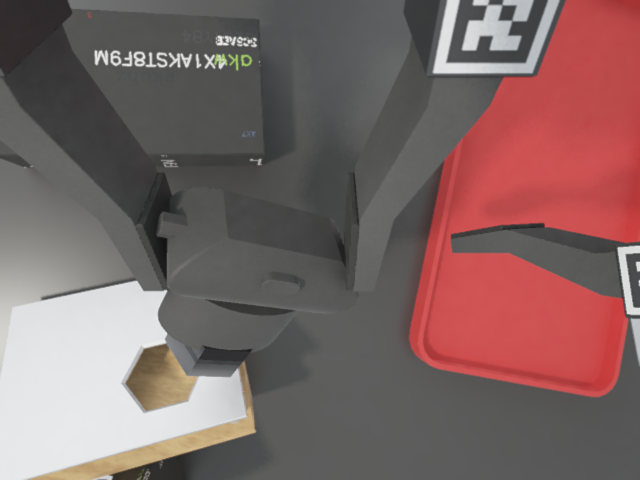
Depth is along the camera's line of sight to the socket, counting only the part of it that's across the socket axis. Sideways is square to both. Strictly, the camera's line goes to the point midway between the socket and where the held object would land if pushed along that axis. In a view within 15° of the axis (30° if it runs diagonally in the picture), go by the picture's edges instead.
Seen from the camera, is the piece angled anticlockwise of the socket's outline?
No

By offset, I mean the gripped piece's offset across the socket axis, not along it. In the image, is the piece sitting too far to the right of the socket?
Yes

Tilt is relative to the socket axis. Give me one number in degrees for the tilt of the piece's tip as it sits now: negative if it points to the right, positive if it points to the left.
+28°
